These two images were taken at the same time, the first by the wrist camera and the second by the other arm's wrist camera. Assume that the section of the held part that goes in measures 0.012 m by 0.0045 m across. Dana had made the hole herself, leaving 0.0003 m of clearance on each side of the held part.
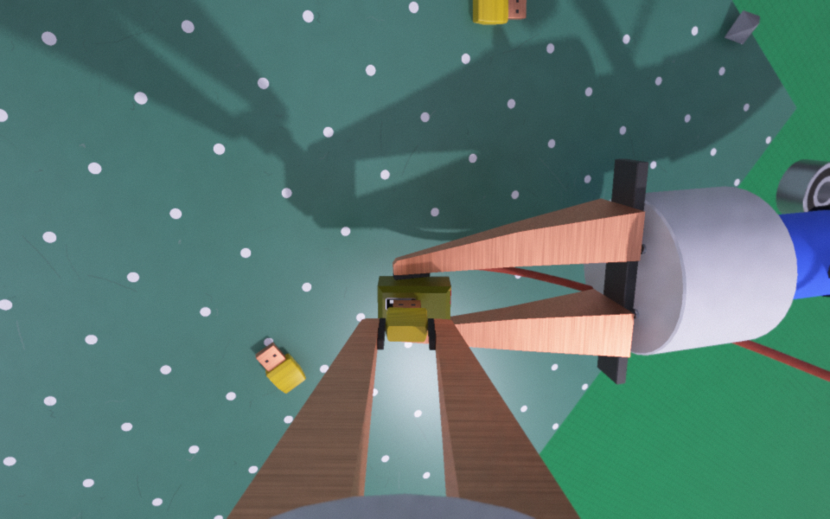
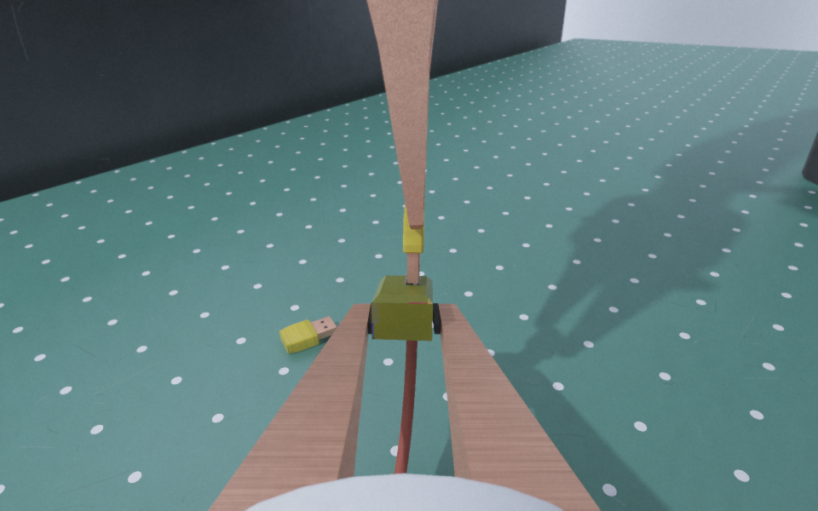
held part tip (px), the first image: (407,304)
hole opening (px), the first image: (400,304)
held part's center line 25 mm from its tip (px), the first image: (406,328)
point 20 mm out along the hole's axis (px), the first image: (400,323)
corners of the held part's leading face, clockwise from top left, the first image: (393,299), (420,299), (420,309), (393,309)
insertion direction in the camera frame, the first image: [0.00, -0.29, 0.96]
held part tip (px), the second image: (413,280)
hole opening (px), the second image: (412,280)
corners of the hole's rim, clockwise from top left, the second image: (407,276), (419,277), (419,285), (405,284)
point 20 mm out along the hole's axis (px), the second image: (413,230)
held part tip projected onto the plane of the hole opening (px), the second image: (413,282)
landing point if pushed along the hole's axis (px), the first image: (407,303)
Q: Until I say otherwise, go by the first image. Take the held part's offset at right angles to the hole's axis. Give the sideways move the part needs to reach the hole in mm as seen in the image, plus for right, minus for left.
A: -2.8 mm
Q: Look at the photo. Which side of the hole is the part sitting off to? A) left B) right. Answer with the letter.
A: B
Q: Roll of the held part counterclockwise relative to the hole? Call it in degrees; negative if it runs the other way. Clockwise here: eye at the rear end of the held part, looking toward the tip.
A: 0
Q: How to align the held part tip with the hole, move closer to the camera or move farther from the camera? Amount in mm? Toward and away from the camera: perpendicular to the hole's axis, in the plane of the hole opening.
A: farther, 0.3 mm
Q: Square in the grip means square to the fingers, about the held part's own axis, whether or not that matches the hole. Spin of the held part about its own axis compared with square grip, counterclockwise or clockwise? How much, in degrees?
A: 0°
